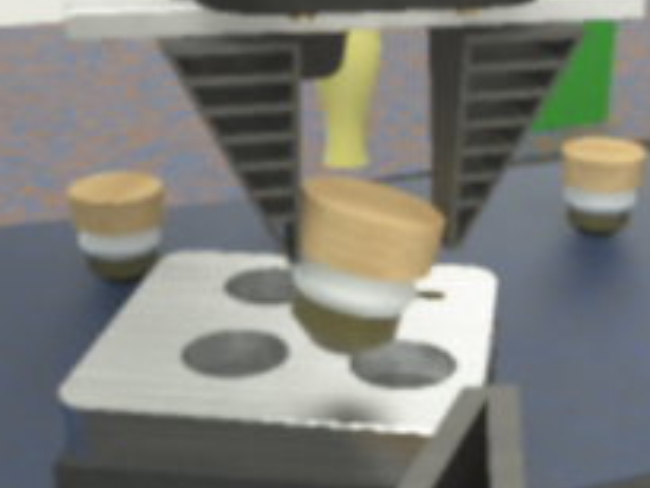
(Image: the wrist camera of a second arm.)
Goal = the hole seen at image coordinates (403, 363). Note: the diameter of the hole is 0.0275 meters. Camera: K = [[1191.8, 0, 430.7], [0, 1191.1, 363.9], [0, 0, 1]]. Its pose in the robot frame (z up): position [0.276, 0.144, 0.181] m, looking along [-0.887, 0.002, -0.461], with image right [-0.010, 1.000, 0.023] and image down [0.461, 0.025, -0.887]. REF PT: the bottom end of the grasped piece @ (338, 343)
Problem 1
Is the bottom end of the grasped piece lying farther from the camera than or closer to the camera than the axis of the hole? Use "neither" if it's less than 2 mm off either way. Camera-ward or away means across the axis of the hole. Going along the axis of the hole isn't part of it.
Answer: Closer
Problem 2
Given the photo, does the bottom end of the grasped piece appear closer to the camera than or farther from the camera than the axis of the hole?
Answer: Closer
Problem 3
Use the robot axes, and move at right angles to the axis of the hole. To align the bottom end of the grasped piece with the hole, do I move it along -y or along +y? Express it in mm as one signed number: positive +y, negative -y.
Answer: 15.3
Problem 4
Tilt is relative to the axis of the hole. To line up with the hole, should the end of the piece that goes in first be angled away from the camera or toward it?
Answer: away
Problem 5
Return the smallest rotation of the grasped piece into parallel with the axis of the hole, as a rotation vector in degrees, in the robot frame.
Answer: [14, 5, 0]
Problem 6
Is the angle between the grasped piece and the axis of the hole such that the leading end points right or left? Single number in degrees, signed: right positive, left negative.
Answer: -14
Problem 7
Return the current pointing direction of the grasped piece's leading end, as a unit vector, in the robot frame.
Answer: [0.08, -0.24, -0.97]
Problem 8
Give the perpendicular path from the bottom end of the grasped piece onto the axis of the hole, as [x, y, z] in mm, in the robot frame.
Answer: [-8.7, 15.3, 0.0]
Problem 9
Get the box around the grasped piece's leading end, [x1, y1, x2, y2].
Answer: [309, 330, 367, 356]
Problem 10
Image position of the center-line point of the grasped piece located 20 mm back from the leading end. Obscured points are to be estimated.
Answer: (358, 266)
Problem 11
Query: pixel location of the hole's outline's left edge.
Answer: (348, 363)
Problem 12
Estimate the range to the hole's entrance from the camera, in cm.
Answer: 29.7 cm
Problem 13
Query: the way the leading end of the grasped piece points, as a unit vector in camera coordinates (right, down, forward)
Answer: [-0.26, 0.89, 0.38]
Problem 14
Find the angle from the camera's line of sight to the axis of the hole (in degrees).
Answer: 63
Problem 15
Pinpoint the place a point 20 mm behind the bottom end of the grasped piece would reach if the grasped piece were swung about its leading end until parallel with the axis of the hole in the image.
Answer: (337, 265)
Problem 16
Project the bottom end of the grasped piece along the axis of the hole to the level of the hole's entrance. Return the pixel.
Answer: (338, 378)
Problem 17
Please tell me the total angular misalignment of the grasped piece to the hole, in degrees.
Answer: 14
